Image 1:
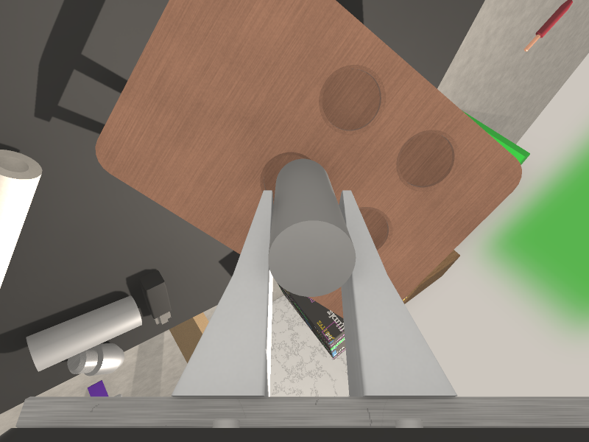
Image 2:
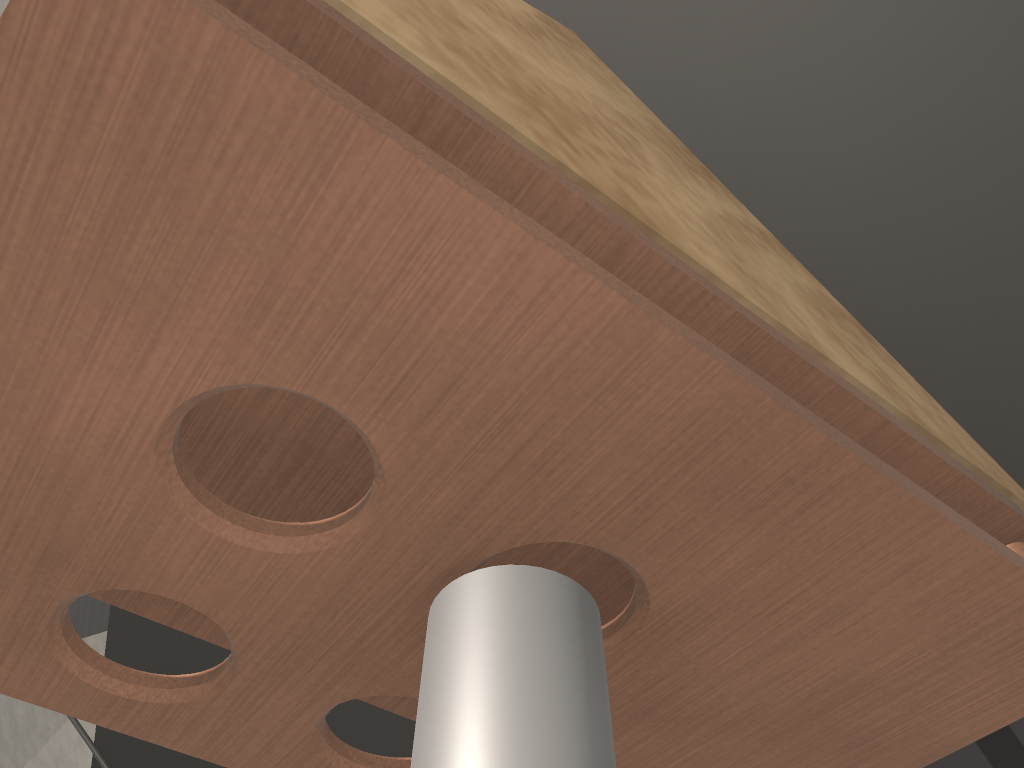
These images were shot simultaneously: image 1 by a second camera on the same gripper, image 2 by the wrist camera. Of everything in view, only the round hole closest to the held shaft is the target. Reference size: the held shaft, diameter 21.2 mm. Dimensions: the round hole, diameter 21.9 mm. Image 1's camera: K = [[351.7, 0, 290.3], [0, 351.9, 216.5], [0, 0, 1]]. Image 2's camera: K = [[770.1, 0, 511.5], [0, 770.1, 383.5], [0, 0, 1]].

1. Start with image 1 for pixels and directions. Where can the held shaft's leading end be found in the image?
(302, 185)
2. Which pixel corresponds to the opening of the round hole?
(290, 182)
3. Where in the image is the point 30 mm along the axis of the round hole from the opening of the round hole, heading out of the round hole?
(290, 209)
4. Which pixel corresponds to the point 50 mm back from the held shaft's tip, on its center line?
(309, 243)
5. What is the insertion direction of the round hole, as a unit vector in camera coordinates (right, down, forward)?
[0.00, -0.38, 0.93]
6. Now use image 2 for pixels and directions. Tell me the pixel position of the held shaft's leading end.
(514, 623)
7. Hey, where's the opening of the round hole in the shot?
(551, 609)
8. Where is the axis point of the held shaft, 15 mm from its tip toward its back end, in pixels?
(513, 739)
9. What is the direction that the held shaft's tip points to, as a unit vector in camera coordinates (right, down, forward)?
[0.01, -0.57, 0.82]
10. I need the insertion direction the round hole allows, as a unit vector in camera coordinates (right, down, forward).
[0.00, -0.58, 0.81]
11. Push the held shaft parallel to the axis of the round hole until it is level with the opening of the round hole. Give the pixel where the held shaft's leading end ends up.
(514, 607)
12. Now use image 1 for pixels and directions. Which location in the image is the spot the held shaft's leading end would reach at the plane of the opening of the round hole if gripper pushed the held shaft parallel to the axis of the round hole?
(302, 183)
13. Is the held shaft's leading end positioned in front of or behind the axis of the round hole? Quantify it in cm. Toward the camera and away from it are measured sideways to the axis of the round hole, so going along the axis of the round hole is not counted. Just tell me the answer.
behind, 0.06 cm
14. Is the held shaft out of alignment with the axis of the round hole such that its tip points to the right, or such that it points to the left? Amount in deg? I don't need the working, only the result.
0 degrees
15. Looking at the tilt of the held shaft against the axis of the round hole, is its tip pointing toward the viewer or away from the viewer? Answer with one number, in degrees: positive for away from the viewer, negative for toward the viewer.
-1
